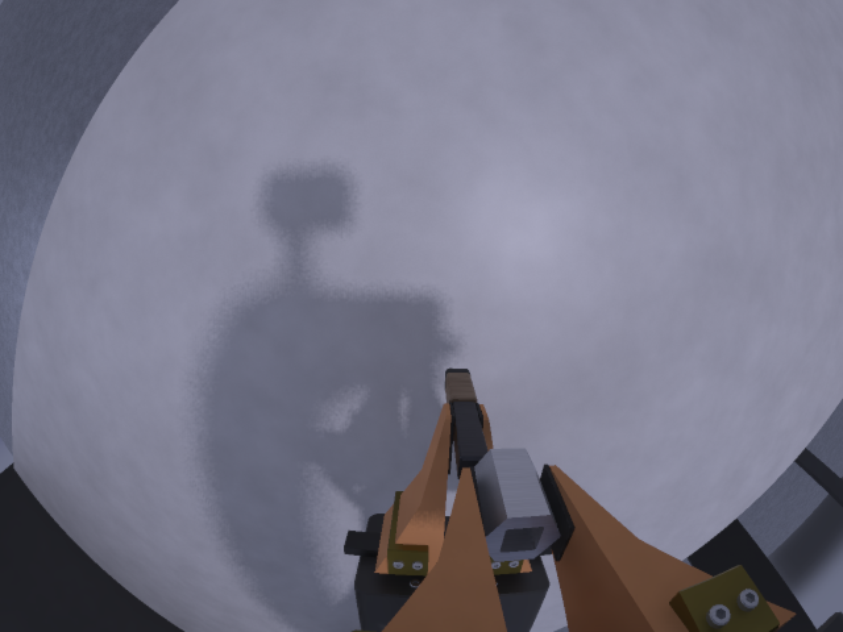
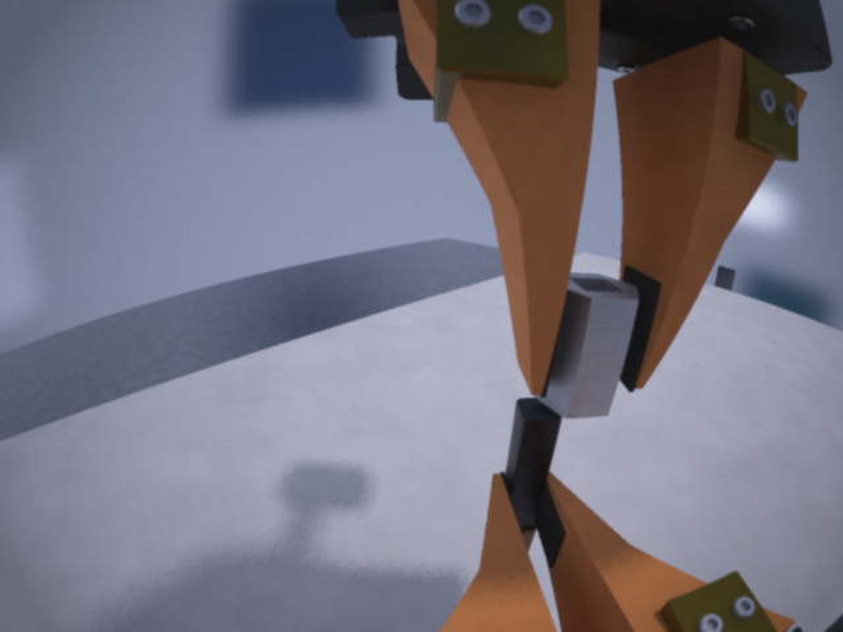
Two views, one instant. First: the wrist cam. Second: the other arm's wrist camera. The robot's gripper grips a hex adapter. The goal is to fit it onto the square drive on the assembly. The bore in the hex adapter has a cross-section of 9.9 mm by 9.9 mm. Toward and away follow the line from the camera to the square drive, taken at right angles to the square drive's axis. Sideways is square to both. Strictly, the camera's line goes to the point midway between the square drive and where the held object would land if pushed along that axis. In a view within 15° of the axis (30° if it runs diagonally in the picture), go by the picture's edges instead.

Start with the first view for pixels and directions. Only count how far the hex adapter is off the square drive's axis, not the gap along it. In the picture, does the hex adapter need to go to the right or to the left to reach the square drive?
It needs to go to the left.
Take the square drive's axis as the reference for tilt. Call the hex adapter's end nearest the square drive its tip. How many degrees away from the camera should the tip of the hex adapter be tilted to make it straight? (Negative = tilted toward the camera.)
4°
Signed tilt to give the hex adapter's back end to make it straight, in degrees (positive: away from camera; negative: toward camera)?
-4°
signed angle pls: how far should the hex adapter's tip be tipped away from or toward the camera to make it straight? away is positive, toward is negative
+4°
